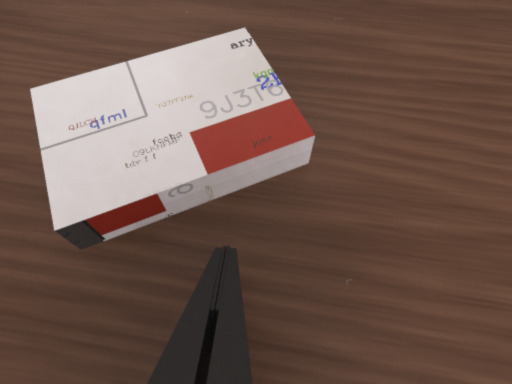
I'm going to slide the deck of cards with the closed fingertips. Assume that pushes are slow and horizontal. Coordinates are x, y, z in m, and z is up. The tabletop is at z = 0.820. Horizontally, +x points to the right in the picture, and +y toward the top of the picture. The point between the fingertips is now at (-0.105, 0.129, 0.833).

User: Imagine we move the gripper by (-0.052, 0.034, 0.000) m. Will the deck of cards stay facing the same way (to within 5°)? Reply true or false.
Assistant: false

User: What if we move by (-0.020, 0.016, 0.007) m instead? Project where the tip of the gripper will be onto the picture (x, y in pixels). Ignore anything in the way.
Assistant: (166, 209)

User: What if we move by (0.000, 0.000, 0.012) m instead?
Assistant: (223, 252)

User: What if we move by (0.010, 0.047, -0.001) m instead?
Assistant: (259, 145)
